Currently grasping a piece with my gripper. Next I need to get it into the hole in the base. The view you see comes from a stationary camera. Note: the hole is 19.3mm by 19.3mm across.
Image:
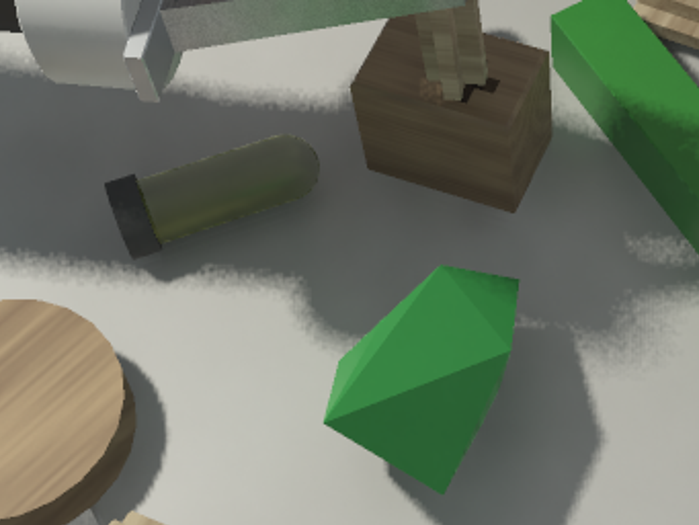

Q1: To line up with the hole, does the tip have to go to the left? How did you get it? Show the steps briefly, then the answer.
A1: Tip at (457, 78), hole at (469, 79)
Gap along the axis ≈ 4.6 mm
Pushed straight in, it lands at (459, 87)
Its miss has a component of 11.8 px to the left
Scale that way ≈ 3.05 px/mm
Offset = 11.8 / 3.05 = 3.9 mm
=> no
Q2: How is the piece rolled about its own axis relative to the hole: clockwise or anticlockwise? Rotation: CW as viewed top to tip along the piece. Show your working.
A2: Across its tip, its midline runs from (432, 75) to (483, 80)
Matched to the hole, that would run from (434, 71) to (481, 84)
So it's rolled about 13° anticlockwise
=> anticlockwise
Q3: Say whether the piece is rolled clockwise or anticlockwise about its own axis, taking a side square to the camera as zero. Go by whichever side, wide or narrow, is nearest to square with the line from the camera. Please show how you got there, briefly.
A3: Across its tip, its midline runs from (432, 75) to (483, 80)
Square to the camera, that would run from (432, 82) to (483, 73)
So it's rolled about 17° clockwise
=> clockwise
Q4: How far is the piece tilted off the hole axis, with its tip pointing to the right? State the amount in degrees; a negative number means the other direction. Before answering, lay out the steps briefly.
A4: Tip at (457, 78)
30 mm back along its center line: (447, 15)
If it were straight, that would be at (449, 11)
The difference has a component of 2.4 px to the left
At about 3.25 px/mm, that's 2.4 / 3.25 = 0.7 mm
Its top leans asin(0.7 / 30) = 1° that way, so its tip points to the right
=> 1
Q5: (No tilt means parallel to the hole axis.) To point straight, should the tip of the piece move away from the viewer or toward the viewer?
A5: toward
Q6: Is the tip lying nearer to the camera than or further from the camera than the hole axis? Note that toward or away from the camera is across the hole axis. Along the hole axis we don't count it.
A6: nearer
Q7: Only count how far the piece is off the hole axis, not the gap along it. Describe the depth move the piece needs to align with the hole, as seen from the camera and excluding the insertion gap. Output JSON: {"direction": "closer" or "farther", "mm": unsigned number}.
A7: {"direction": "farther", "mm": 2.9}
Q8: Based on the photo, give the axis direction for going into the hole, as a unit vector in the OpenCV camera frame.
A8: [0.04, 0.44, 0.90]
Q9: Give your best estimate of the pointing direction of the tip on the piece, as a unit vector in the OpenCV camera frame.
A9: [0.06, 0.39, 0.92]
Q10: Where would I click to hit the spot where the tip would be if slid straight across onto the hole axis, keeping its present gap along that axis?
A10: (468, 69)
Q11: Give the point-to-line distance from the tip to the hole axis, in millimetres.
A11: 4.8
